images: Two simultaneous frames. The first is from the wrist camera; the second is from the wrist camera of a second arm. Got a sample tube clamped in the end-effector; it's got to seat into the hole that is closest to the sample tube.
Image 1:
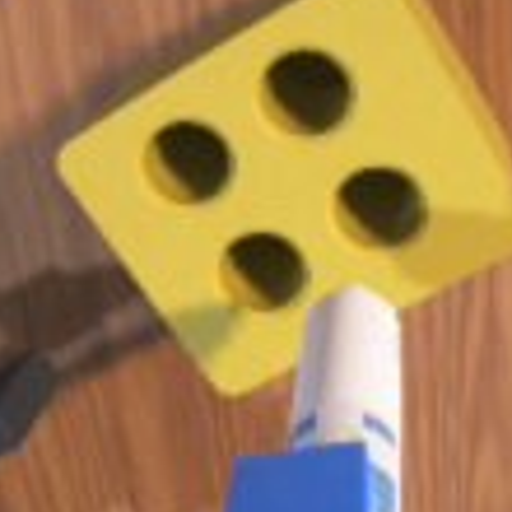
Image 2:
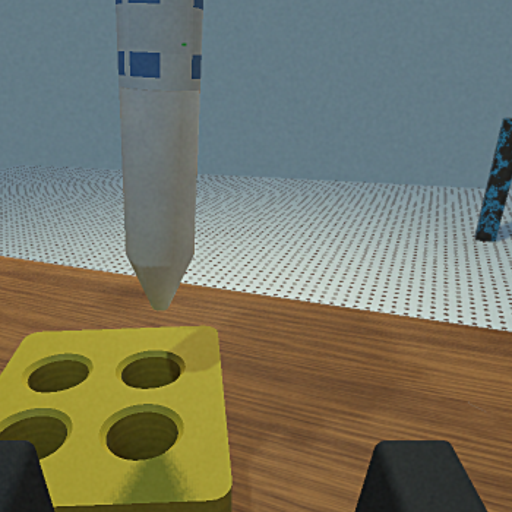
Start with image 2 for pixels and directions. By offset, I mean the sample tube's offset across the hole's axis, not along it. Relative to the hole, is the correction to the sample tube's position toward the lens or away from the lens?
Away from the lens
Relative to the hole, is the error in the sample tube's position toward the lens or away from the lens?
Toward the lens
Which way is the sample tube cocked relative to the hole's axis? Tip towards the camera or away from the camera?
Away
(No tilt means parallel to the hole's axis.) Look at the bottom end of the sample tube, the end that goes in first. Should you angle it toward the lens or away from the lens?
toward
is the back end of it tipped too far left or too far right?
right
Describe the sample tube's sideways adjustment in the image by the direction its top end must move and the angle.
Left, 4°
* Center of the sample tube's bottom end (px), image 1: (352, 293)
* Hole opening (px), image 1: (377, 211)
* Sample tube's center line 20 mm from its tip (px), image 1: (349, 345)
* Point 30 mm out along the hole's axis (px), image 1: (373, 263)
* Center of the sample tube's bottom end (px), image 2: (160, 307)
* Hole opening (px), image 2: (150, 368)
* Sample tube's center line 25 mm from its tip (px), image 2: (160, 212)
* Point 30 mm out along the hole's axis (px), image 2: (141, 274)
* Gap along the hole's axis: 23.7 mm
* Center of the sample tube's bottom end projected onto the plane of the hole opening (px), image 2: (166, 382)
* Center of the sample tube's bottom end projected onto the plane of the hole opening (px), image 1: (357, 249)
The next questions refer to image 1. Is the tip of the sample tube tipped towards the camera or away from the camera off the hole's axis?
Towards
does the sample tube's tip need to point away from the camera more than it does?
yes
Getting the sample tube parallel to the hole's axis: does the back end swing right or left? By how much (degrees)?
1° left
